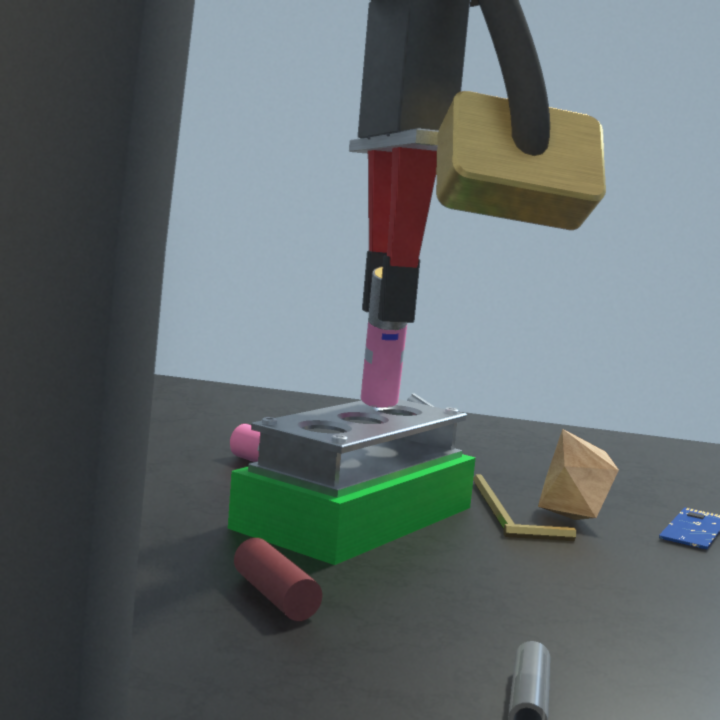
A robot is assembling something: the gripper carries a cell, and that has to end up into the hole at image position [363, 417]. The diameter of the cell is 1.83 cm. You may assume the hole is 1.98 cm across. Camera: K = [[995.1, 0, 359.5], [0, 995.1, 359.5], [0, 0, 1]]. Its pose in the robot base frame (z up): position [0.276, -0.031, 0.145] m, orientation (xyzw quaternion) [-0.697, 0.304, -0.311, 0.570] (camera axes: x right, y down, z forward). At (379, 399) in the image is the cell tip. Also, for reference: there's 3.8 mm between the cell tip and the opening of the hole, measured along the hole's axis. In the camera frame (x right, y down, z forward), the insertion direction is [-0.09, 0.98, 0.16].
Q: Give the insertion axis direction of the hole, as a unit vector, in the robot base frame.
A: [0.00, 0.00, -1.00]
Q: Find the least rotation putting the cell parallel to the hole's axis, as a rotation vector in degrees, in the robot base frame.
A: [-11, 14, 0]
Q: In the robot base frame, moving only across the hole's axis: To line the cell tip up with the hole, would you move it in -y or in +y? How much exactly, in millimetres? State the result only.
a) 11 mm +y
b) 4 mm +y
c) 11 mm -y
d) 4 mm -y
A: c
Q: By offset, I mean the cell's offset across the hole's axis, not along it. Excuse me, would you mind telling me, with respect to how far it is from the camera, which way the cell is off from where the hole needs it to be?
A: Too far from the camera
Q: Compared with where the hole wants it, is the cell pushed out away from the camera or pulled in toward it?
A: Pushed out
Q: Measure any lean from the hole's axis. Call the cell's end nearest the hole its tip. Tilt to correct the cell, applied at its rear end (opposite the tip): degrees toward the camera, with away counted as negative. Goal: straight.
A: -17°
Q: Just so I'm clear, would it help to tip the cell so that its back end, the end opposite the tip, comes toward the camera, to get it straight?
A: No
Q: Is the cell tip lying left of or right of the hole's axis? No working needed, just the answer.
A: Right
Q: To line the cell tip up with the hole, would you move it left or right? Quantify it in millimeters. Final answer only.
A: Left, 7 mm
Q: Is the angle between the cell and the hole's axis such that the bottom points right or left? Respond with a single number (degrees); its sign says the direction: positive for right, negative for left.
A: -1
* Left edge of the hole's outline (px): (341, 415)
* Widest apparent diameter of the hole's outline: 43 px
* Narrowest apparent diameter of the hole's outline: 9 px
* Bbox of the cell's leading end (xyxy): [360, 390, 398, 408]
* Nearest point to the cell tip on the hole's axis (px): (363, 409)
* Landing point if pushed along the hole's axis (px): (378, 407)
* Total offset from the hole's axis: 28 mm
